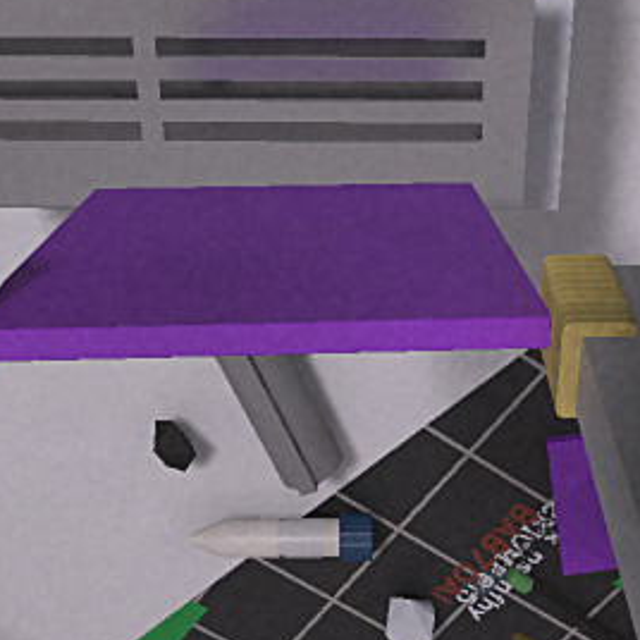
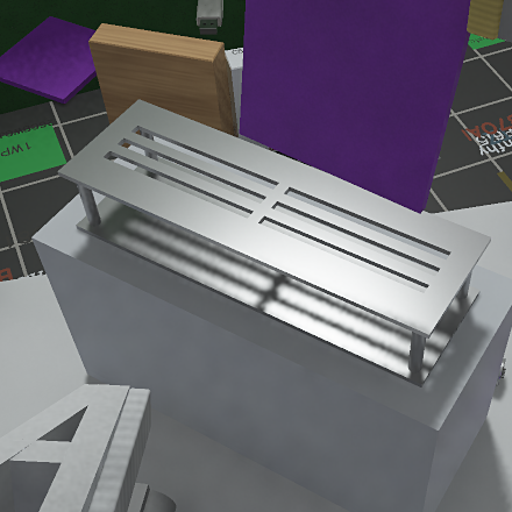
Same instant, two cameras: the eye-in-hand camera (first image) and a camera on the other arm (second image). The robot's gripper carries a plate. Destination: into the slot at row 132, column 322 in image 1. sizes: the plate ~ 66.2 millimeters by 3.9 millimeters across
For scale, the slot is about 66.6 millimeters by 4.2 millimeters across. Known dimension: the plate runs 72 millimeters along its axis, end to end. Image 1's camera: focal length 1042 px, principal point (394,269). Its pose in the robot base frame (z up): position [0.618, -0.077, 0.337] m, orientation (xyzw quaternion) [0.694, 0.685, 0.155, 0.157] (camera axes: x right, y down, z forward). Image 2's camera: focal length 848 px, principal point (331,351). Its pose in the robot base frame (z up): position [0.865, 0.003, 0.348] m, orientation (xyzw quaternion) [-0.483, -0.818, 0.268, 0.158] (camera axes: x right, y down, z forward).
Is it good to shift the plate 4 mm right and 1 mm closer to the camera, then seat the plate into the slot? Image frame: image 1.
Not yet. Swing the plate's back end 9 degrees farther from the camera, pivoting on its leading end. Then make that move, and slide it straight in.
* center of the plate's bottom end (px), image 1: (285,195)
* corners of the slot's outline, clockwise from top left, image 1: (162,121), (482,123), (481,142), (164,141)
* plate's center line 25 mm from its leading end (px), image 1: (278,232)
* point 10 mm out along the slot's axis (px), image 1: (319,147)
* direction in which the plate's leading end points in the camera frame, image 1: [-0.06, -0.29, 0.95]
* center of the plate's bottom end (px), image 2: (329,170)
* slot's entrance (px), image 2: (341,253)
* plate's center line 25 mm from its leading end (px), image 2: (340,100)
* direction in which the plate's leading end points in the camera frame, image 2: [-0.12, 0.66, 0.74]
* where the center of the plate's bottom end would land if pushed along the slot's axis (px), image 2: (330,248)
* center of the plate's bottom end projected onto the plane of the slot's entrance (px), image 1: (301,132)
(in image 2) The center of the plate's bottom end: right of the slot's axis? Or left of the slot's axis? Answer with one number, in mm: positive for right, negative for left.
-4
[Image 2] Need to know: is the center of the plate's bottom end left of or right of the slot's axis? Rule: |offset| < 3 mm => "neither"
left
